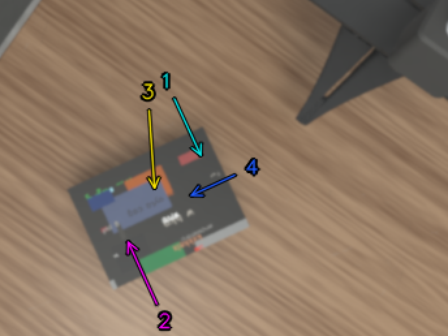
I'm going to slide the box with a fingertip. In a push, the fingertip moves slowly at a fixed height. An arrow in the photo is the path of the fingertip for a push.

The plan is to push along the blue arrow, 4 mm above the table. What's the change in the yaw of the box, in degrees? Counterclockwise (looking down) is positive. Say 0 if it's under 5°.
0
